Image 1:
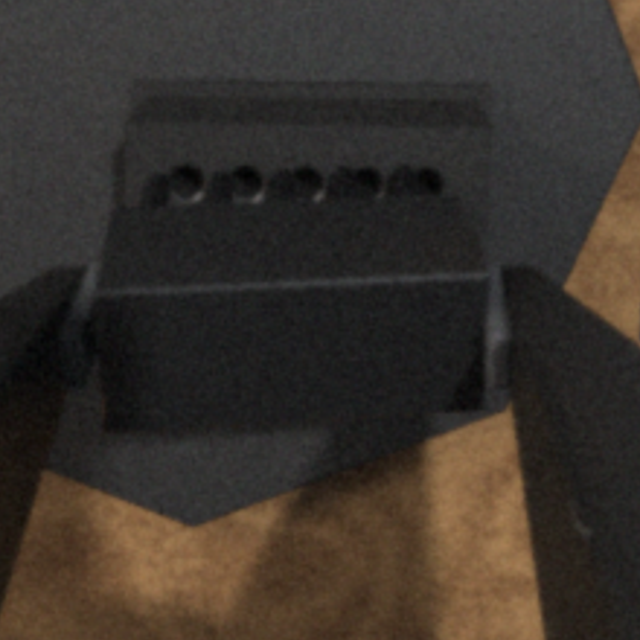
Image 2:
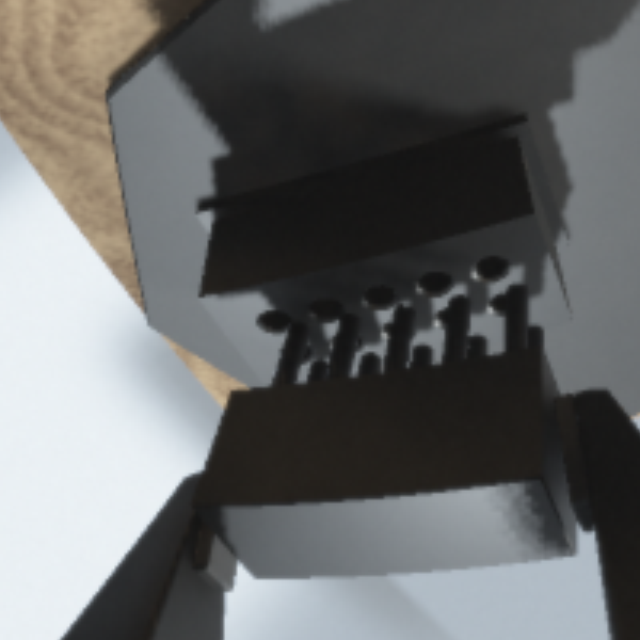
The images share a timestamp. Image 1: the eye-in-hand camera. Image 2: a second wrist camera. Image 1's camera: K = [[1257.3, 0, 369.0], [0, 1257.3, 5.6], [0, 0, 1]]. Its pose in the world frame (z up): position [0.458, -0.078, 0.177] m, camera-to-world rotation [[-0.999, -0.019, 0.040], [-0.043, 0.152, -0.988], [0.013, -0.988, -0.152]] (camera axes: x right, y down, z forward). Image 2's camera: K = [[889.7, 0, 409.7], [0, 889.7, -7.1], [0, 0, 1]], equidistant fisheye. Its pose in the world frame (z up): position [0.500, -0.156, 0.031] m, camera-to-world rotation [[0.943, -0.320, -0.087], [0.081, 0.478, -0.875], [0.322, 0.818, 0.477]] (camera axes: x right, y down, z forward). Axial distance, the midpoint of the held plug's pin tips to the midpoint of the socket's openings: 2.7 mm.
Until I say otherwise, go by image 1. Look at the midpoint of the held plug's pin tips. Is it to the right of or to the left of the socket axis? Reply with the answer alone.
left
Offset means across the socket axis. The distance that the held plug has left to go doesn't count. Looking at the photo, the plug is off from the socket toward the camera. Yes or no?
Yes
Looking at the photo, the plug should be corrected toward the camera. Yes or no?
No
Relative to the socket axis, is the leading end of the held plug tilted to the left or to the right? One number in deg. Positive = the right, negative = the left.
-7.6
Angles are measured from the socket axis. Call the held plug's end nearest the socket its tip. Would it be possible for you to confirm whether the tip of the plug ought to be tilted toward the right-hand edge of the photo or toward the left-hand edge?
It ought to be tilted toward the right-hand edge.
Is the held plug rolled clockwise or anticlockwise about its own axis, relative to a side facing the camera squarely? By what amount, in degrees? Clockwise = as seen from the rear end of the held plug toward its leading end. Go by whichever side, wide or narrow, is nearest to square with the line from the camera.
4.1° clockwise
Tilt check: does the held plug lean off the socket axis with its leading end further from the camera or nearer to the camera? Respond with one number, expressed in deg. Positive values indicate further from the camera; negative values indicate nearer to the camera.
-7.5
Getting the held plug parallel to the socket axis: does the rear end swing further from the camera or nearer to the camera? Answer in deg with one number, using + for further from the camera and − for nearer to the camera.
-7.5
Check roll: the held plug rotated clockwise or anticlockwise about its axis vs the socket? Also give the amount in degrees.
0.7° anticlockwise
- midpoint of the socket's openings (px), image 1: [306, 213]
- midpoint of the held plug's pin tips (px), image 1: [282, 207]
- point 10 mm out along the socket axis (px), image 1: [302, 238]
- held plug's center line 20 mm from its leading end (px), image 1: [289, 284]
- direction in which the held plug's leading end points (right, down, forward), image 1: [-0.11, -0.30, 0.95]
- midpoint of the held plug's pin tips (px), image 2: [414, 332]
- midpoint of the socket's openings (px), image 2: [389, 315]
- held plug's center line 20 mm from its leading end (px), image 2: [396, 442]
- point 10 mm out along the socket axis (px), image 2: [391, 371]
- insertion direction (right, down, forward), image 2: [-0.04, -0.49, 0.87]
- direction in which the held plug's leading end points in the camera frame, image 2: [0.11, -0.39, 0.91]
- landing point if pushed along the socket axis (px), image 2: [413, 317]
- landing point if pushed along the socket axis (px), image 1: [284, 200]
